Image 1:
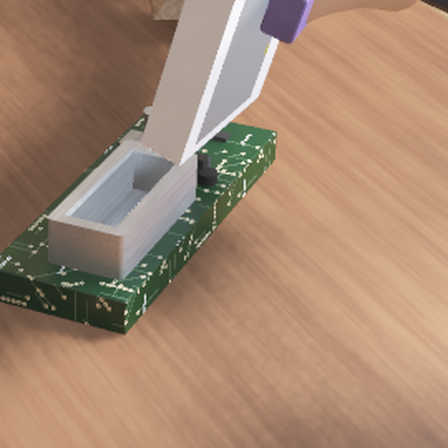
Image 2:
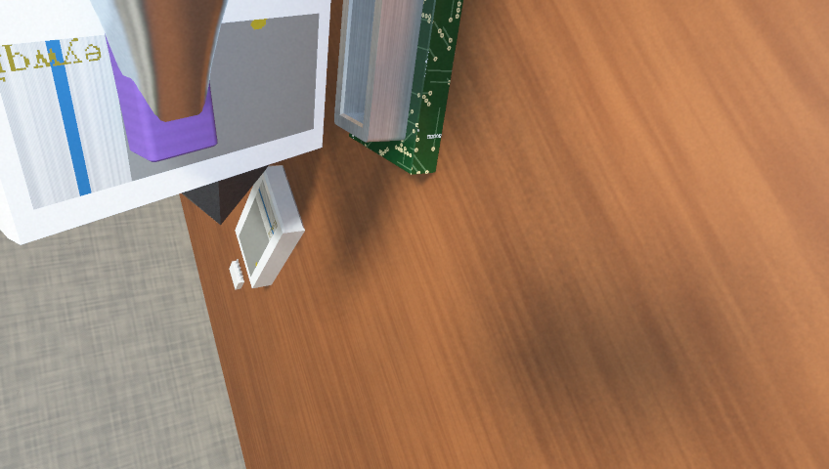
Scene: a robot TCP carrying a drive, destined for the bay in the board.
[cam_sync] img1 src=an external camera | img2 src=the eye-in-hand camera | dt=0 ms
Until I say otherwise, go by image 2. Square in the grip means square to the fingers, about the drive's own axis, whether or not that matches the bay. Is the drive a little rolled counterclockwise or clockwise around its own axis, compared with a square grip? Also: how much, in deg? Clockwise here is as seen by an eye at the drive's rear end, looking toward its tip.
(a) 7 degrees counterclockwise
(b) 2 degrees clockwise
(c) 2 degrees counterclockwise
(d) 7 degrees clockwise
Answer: d
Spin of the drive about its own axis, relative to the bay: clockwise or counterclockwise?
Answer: clockwise
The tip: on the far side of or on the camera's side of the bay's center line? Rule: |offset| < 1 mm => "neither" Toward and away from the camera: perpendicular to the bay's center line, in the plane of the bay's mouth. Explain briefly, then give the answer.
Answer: Image 2: tip at (313,64), bay at (357,50)
Image 1: tip at (199,122), bay at (124,185)
Let g be the gap along the axis, d the offset away from image 2's camera, and s the offset downward in image 2
s ≈ 4.5 mm
In image 2 it looks 11.8 mm out along the axis: 0.87 g + 0.49 d - 0.01 s = 11.8
In image 1 it looks 21.2 mm across the axis (right is positive): -0.96 d - 0.27 s = 21.2
Solving: g = 26.8 mm, d = -23.3 mm
Final answer: camera's side
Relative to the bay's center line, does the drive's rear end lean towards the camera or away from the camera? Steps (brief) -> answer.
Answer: If it were straight, the drive would be seen about 65° from end-on
It's seen about 50° from end-on
Its rear end leans 65 - 50 = 15° towards the camera, so its tip points away from the camera
Final answer: towards
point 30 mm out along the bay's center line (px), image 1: (126,95)
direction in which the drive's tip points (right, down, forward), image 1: [-0.15, 0.64, 0.76]
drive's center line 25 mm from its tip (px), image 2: (235,78)
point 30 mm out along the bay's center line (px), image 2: (270,45)
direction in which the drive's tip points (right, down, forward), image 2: [0.65, -0.35, 0.68]
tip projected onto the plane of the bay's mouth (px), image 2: (395,67)
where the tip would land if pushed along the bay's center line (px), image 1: (195,203)
